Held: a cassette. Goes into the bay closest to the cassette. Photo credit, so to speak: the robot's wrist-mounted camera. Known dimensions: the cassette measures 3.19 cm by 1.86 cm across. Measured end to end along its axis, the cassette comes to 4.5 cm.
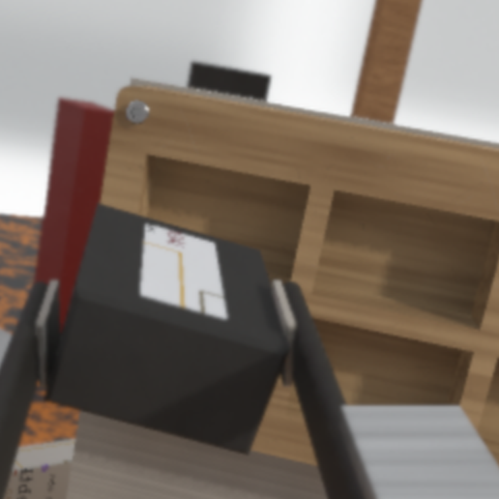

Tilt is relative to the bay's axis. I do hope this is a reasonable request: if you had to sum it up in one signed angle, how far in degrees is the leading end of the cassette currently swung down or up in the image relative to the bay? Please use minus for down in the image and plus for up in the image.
+8°

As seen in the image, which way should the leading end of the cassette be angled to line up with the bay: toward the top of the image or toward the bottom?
bottom

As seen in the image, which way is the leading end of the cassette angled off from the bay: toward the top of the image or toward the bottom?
top

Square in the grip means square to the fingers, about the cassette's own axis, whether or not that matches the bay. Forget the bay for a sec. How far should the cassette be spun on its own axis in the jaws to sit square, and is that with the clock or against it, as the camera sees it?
17 degrees against the clock

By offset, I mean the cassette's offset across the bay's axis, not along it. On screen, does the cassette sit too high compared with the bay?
No

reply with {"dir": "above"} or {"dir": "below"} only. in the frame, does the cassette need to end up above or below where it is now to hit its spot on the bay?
{"dir": "above"}

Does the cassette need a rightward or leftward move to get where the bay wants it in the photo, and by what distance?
Rightward, 6 mm

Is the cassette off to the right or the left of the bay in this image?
The left

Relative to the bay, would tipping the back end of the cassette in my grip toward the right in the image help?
No

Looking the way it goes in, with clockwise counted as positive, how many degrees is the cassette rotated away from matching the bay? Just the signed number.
+8

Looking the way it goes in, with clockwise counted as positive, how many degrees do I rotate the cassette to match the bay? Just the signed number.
-8

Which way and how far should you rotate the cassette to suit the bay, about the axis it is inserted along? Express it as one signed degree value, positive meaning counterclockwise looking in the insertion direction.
+8°
